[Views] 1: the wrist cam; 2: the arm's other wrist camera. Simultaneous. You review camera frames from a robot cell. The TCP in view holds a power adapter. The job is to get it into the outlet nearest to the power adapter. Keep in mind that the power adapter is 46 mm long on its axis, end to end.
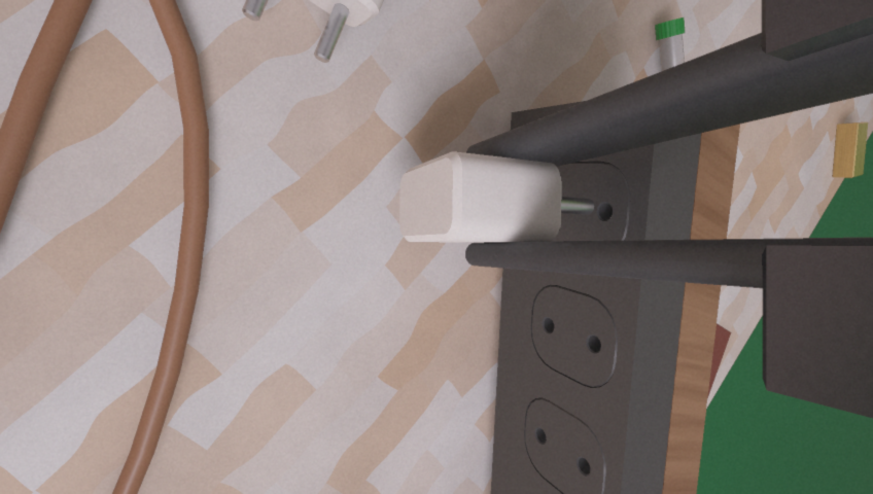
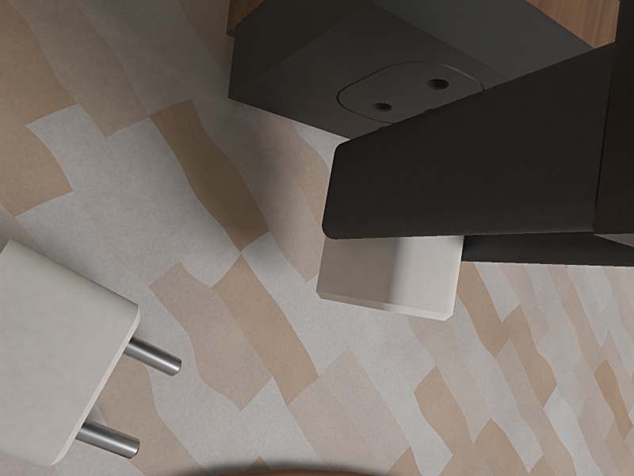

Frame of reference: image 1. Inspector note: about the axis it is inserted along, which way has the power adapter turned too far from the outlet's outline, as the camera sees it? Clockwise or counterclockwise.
counterclockwise
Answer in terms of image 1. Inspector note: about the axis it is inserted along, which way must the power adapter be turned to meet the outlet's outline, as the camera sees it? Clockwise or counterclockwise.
clockwise
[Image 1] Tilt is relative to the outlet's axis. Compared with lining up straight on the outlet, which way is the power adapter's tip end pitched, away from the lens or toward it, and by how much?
Toward the lens, 4.9°
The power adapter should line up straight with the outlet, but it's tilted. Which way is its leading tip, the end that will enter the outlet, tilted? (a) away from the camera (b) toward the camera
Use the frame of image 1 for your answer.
b
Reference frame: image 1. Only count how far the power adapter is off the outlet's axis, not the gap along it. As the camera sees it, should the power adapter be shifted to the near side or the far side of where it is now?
the far side
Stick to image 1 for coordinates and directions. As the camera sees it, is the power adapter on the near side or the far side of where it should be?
the near side
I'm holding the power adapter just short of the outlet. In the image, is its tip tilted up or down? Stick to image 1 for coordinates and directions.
Down
